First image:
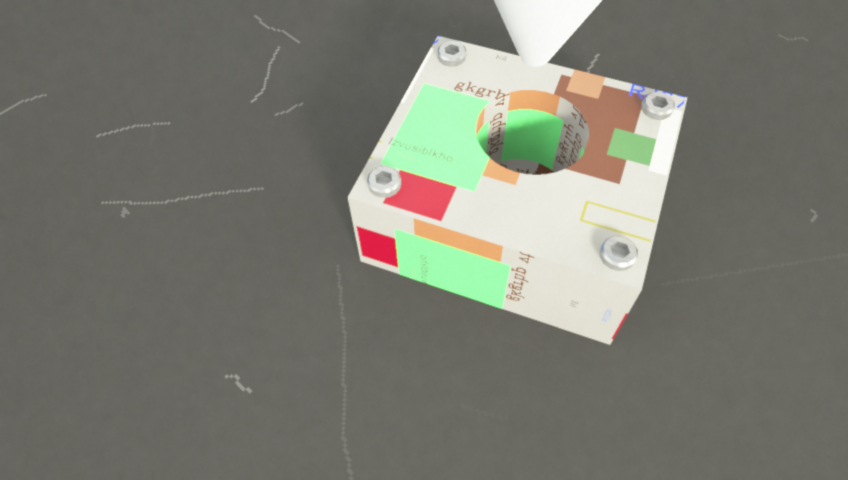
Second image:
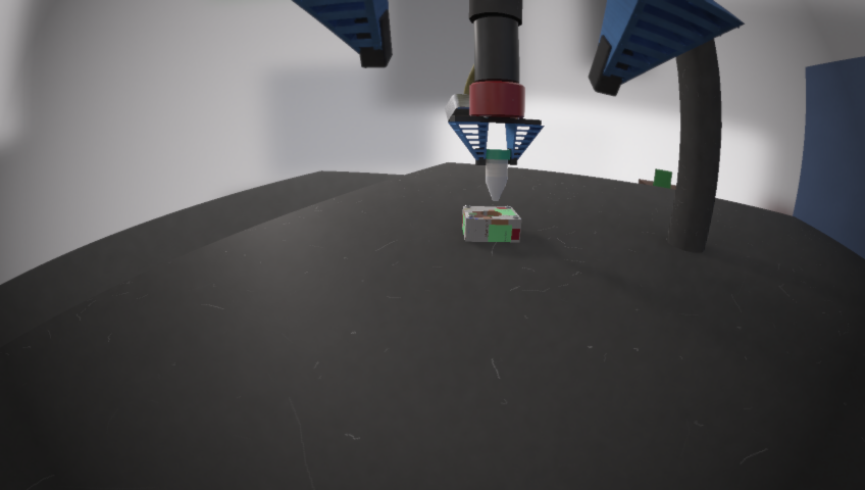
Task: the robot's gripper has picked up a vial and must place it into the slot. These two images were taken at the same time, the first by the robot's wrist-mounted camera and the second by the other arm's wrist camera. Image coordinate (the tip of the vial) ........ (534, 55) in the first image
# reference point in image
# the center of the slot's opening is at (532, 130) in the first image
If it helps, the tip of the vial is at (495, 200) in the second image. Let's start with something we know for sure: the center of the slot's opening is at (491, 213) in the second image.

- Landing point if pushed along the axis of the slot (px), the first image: (525, 111)
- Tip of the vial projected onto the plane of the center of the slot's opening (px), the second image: (494, 214)
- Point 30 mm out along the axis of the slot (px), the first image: (553, 10)
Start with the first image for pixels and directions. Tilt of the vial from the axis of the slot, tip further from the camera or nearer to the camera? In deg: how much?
3° further
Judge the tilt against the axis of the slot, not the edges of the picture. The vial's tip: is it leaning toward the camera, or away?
away
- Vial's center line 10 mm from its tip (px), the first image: (541, 14)
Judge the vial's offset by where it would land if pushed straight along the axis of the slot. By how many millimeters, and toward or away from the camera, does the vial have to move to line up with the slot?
5.2 mm toward the camera.
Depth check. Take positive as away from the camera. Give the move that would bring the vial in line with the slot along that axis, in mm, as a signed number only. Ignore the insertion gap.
-5.2
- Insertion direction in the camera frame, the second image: [0.00, 0.94, 0.34]
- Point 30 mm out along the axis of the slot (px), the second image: (492, 186)
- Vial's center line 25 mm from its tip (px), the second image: (496, 177)
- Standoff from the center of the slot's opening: 15.3 mm
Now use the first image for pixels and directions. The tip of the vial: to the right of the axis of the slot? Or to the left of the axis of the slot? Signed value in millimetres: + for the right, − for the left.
-2.0
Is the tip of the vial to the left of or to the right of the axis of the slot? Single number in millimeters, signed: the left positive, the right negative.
+2.0
